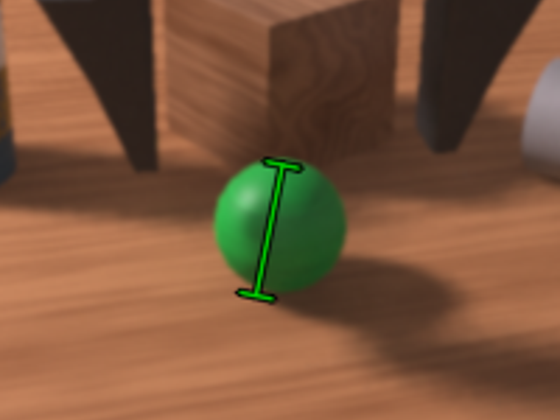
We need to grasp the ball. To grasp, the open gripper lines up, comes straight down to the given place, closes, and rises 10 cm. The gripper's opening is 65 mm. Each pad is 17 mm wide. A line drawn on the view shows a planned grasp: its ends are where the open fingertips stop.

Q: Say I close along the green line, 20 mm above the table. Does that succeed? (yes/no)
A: yes
